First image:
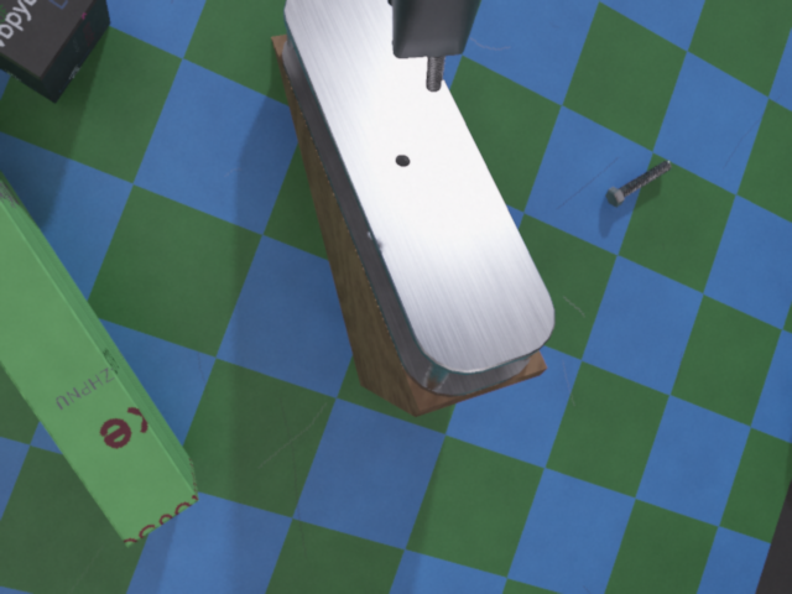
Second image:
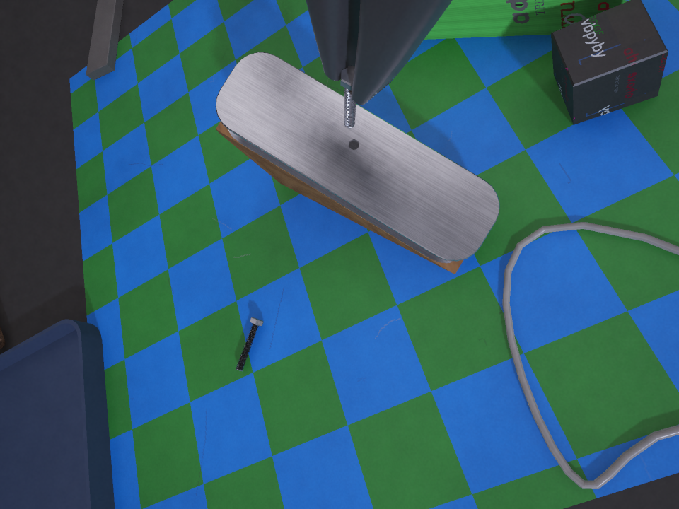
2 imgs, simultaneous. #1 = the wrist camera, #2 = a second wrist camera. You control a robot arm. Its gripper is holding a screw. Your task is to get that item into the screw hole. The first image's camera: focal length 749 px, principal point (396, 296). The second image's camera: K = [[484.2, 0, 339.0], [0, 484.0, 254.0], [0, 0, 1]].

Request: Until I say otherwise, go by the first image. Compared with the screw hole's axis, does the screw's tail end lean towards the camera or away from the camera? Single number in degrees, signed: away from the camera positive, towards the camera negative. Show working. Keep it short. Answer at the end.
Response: If it were straight, the screw would be seen about 43° from end-on
It's seen about 32° from end-on
Its tail end leans 43 - 32 = 11° towards the camera, so its tip points away from the camera
Answer: -11
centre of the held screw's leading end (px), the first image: (433, 85)
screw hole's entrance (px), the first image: (402, 160)
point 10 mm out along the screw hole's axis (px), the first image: (409, 136)
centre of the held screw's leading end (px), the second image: (349, 123)
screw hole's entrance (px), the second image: (353, 144)
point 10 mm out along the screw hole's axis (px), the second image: (354, 136)
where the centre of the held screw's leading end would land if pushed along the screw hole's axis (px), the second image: (349, 147)
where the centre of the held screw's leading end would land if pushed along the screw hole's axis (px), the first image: (411, 162)

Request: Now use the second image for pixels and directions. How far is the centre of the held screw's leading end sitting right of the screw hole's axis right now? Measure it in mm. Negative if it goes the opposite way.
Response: -1.9

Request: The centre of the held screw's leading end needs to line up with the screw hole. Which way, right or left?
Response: right

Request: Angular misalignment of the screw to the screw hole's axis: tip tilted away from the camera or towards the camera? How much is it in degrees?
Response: towards, 13 deg

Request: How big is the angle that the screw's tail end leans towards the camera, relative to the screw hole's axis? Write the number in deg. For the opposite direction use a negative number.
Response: -13
